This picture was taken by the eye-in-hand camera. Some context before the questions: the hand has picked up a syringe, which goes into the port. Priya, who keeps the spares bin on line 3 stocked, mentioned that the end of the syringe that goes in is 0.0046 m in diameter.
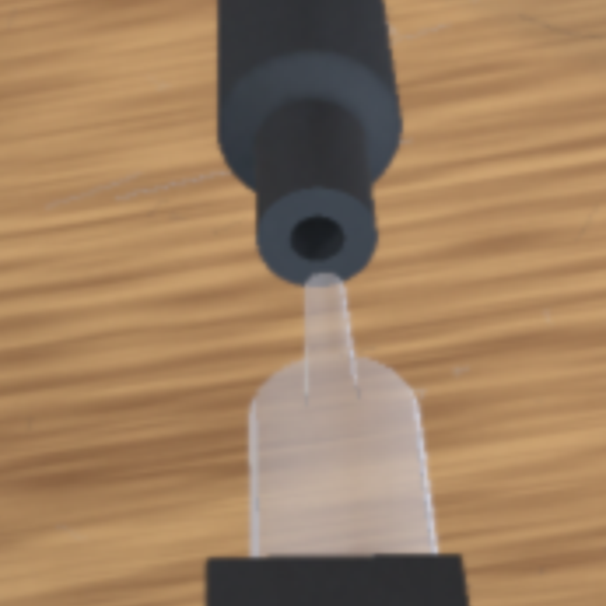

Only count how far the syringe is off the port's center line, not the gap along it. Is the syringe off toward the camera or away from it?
toward

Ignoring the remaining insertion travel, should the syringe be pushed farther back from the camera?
Yes.
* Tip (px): [324, 288]
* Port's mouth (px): [316, 238]
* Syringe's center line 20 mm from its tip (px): [334, 432]
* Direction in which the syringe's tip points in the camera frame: [0.00, -0.53, 0.85]
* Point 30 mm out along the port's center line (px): [331, 442]
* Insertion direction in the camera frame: [0.00, -0.53, 0.85]
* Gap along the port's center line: 11.2 mm
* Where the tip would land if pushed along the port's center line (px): [319, 219]
